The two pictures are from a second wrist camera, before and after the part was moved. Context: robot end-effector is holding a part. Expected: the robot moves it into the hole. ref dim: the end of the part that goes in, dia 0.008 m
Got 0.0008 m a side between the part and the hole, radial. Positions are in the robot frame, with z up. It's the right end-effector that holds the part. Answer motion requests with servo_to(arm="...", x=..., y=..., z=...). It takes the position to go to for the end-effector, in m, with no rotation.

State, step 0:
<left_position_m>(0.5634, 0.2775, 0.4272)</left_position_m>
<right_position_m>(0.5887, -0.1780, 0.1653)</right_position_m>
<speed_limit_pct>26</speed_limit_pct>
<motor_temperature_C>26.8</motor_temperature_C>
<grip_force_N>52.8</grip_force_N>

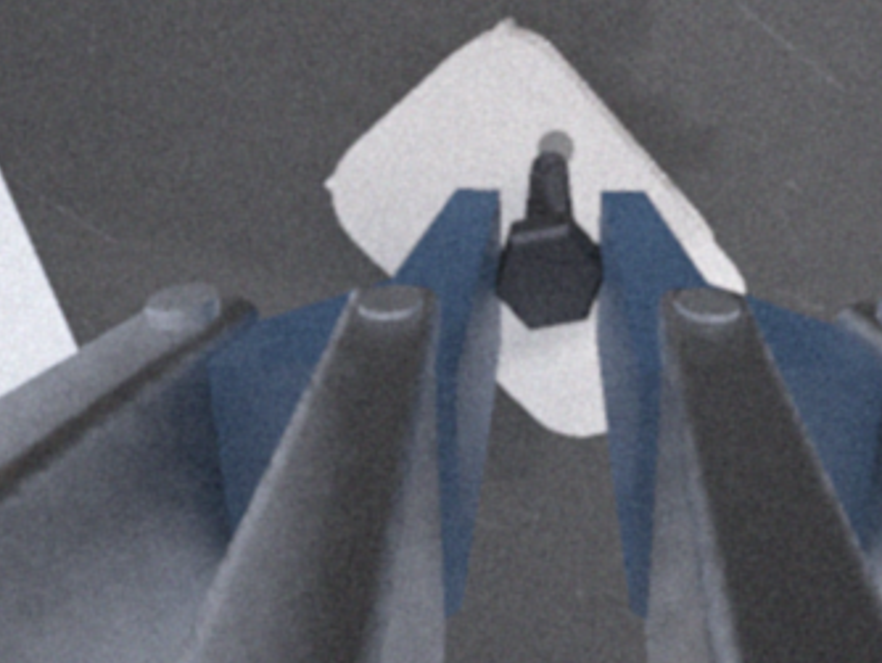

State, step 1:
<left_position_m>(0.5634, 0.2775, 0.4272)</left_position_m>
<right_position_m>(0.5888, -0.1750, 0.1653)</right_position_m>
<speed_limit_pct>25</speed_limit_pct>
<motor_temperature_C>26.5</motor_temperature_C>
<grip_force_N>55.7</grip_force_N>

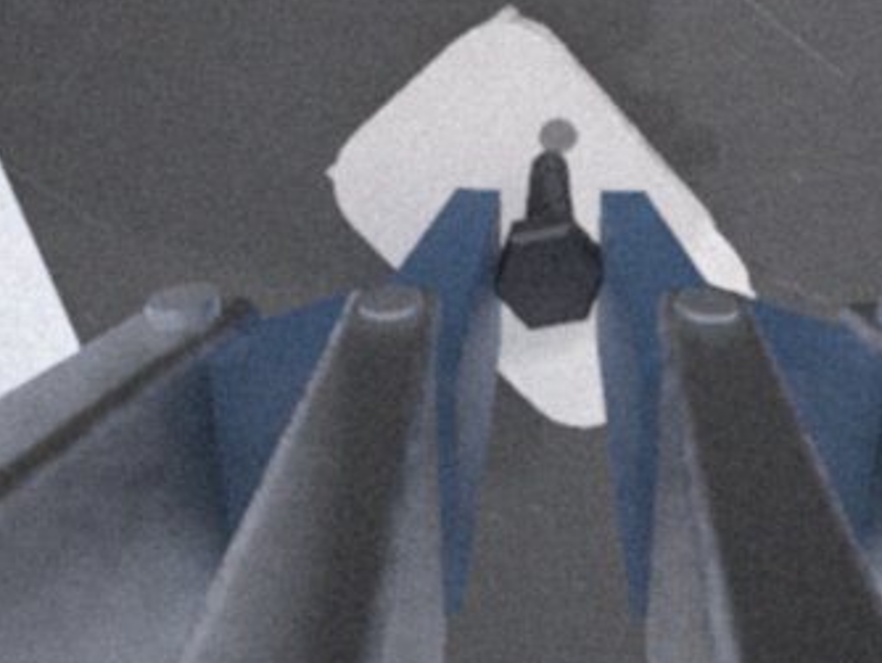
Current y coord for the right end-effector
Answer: -0.1750 m
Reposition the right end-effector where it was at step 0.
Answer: servo_to(arm="right", x=0.5887, y=-0.1780, z=0.1653)
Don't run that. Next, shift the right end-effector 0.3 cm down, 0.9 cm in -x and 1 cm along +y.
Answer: servo_to(arm="right", x=0.5798, y=-0.1650, z=0.1623)
